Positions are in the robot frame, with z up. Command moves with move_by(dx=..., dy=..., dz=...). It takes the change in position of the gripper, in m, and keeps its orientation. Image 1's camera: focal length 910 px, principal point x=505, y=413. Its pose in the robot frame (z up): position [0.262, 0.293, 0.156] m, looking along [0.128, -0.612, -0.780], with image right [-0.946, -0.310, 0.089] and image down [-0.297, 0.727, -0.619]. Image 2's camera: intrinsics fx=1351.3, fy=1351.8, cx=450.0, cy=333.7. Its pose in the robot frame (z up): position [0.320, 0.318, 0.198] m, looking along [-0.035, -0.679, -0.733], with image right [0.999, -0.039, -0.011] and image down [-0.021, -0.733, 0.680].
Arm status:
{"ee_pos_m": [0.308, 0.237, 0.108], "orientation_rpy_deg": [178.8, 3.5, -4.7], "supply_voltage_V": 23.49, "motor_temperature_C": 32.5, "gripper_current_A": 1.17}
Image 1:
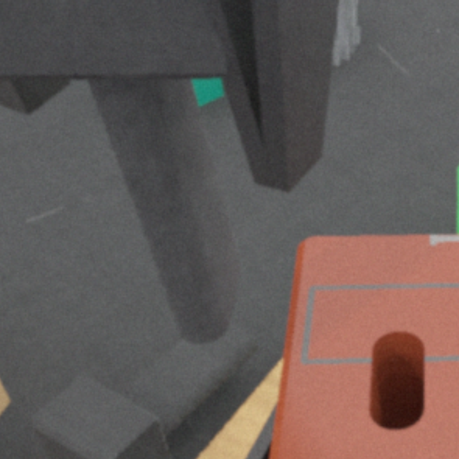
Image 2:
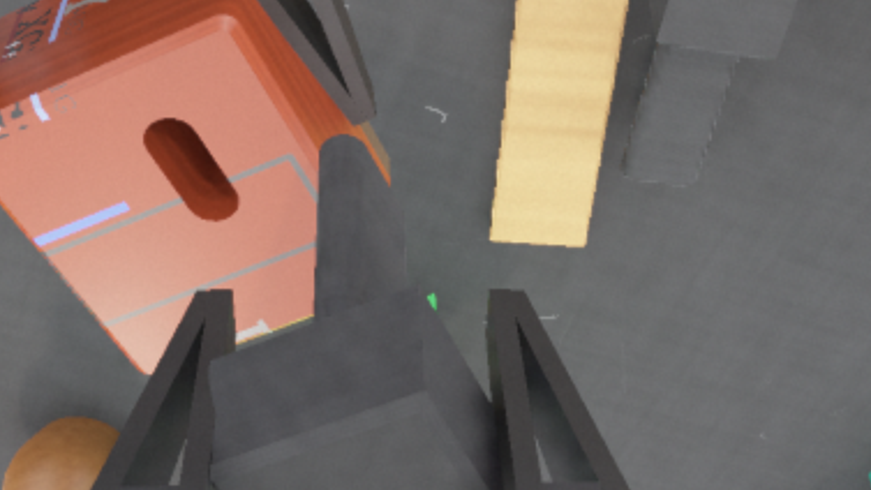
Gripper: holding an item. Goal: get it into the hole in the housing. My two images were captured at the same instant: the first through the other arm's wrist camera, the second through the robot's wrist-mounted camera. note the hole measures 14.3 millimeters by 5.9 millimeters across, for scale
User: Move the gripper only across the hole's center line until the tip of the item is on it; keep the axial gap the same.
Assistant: move_by(dx=-0.018, dy=-0.003, dz=0.001)
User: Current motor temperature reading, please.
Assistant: 32.5 C
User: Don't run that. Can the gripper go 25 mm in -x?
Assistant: move_by(dx=-0.025, dy=0.000, dz=0.000)
